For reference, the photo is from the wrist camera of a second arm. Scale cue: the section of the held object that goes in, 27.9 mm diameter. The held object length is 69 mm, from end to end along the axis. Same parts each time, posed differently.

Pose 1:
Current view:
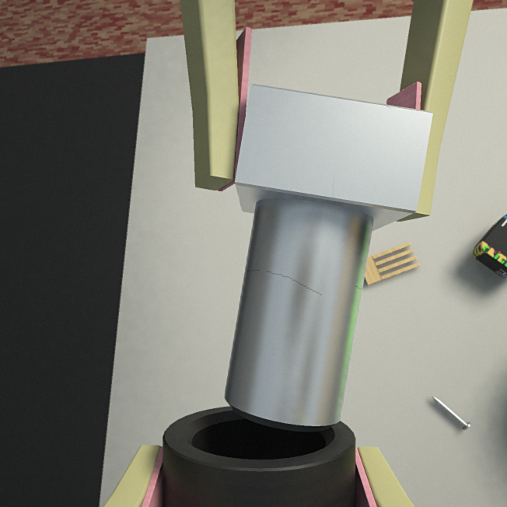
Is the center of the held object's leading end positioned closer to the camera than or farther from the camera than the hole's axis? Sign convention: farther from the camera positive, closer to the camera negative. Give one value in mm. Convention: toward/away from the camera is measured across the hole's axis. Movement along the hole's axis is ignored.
+3.9
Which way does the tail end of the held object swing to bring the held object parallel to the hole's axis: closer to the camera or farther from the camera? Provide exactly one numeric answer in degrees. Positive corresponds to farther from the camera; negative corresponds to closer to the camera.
-1
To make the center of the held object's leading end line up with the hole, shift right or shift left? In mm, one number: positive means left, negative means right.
+5.1
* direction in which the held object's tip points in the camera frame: [-0.16, 0.99, 0.00]

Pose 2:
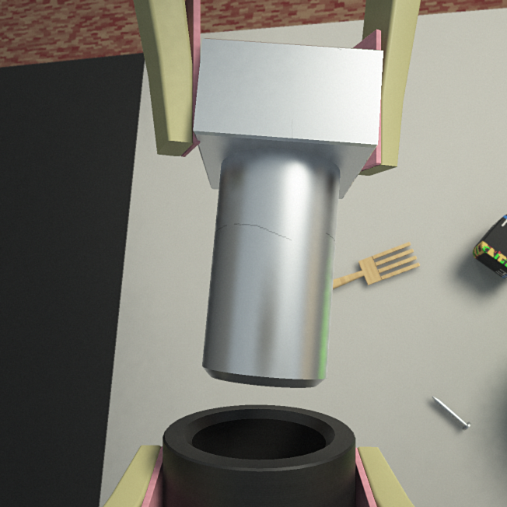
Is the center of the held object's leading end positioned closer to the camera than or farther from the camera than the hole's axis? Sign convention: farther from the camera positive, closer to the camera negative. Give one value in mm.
-2.5
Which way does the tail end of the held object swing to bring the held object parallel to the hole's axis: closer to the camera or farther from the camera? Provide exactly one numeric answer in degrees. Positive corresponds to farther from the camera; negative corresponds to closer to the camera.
-7
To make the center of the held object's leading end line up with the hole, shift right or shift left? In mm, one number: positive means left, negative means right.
+1.0
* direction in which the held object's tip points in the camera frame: [-0.09, 0.99, -0.11]

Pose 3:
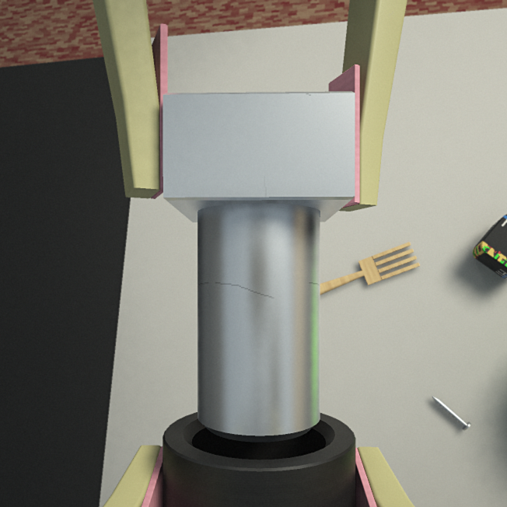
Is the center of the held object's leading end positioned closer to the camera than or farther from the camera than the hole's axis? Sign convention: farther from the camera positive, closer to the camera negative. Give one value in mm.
0.0
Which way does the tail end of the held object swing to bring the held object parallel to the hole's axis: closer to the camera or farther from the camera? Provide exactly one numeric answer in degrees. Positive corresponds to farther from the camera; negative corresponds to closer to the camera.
0
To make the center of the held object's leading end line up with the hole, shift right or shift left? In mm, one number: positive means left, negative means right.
0.0
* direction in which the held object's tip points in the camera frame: [0.00, 1.00, 0.01]

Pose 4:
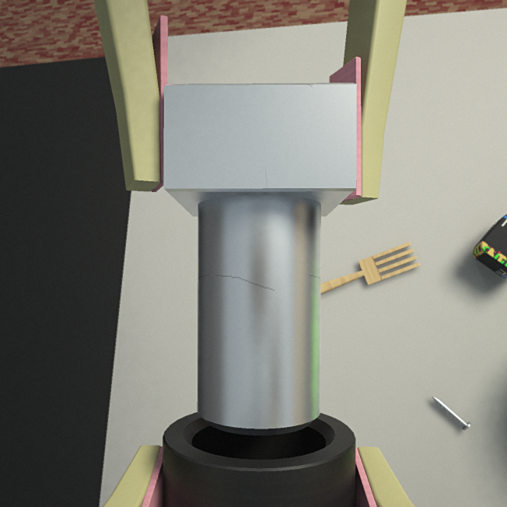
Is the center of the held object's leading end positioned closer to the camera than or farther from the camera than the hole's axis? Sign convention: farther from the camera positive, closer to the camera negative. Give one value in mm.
-0.5
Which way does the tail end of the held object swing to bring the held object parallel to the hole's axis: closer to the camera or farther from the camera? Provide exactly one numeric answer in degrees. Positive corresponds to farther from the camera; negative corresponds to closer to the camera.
0
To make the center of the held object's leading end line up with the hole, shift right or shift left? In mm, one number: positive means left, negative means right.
0.0
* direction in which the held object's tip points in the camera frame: [0.00, 1.00, 0.00]

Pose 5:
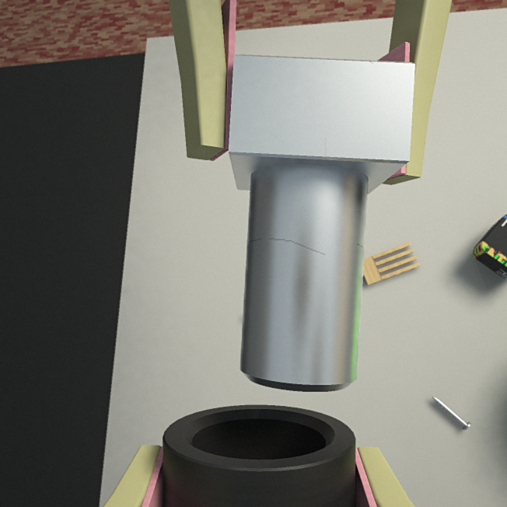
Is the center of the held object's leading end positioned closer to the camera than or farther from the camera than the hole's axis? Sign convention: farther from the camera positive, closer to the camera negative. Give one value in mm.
+5.4
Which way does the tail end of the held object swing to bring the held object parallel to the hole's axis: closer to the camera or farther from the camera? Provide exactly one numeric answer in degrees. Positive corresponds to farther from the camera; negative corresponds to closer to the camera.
-1
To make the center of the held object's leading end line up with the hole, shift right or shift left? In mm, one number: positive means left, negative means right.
+9.0
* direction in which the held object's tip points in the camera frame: [-0.06, 1.00, 0.00]

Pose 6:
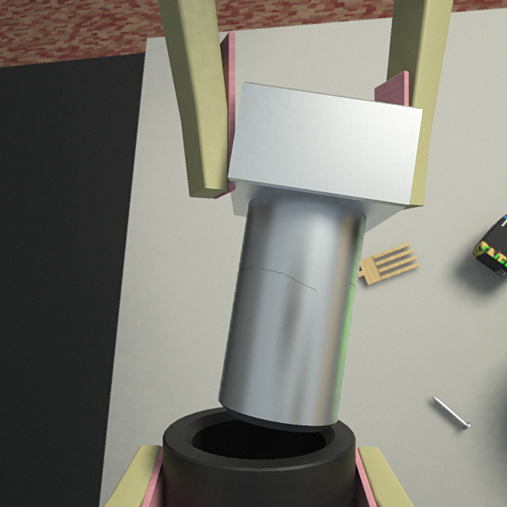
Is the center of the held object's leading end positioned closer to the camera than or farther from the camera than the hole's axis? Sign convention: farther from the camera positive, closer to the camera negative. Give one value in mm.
+1.1
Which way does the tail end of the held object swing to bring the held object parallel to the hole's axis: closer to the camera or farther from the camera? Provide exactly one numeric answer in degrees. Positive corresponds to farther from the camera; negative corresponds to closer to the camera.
-4
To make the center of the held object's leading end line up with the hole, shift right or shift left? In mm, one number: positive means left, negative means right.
+4.0
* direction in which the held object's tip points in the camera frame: [-0.15, 0.99, -0.06]

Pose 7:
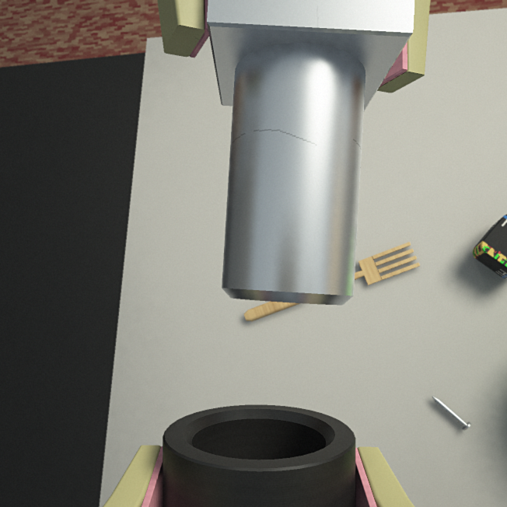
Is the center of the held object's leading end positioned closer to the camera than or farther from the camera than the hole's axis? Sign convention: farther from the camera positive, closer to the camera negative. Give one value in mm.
-7.0
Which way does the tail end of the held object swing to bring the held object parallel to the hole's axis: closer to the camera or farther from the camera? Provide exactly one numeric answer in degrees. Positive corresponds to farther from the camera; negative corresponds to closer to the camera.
-2
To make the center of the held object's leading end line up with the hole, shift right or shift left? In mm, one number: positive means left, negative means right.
+6.1
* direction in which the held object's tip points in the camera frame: [-0.06, 1.00, -0.02]

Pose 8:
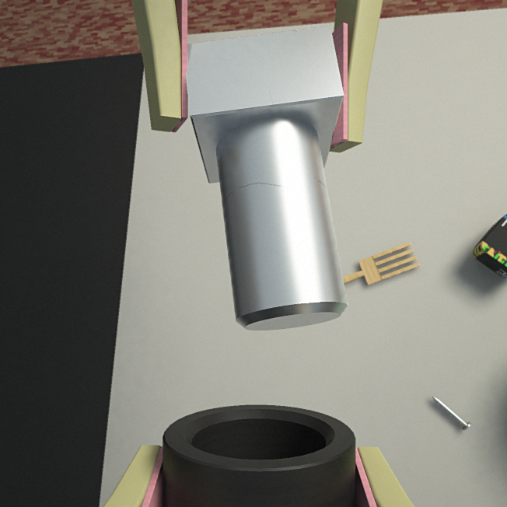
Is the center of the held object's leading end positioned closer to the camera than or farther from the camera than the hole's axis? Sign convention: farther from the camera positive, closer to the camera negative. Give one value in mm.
+9.1
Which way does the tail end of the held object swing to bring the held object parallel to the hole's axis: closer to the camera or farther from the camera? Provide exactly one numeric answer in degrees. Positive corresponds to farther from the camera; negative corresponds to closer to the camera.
-13
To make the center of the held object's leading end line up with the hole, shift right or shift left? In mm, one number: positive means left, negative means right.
+8.0
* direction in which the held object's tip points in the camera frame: [0.12, 0.96, -0.23]
